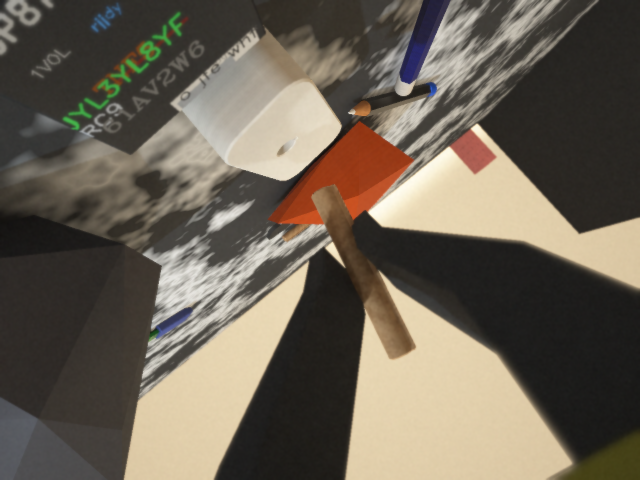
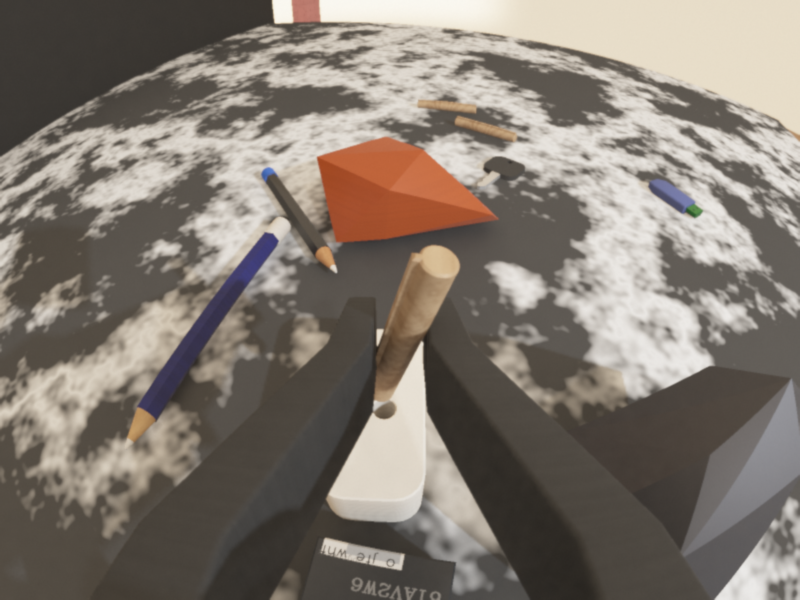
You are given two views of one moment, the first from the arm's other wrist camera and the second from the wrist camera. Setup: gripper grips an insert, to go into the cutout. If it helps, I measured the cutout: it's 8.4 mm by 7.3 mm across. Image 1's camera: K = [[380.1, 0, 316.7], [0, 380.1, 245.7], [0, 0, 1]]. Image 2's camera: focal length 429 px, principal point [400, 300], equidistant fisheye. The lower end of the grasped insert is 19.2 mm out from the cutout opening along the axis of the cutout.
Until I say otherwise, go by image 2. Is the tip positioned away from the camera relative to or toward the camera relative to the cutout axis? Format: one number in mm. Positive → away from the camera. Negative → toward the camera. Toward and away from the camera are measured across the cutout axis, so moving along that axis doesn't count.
-5
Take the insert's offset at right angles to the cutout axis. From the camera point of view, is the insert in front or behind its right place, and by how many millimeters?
In front, 5 mm
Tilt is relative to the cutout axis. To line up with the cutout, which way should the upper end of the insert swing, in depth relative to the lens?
Away from the lens
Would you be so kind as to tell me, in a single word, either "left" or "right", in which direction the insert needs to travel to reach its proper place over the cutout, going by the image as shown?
right
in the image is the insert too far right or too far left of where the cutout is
too far left
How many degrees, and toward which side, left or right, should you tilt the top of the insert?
12.2 degrees, left
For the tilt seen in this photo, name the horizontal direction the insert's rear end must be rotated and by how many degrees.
Left, 12.2°
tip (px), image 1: [321, 191]
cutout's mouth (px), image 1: [286, 148]
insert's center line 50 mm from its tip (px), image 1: [396, 345]
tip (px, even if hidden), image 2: [380, 390]
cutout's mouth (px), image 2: [384, 408]
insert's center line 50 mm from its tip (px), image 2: [435, 270]
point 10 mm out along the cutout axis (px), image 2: [383, 391]
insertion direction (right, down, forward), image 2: [0.00, 0.70, 0.72]
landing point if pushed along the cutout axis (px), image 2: [382, 423]
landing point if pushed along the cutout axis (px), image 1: [281, 144]
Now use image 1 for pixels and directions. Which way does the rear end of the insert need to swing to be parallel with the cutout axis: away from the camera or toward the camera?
away
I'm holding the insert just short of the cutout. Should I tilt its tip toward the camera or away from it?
Toward the camera.
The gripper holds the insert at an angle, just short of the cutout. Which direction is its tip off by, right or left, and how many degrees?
Right, 13.9 degrees
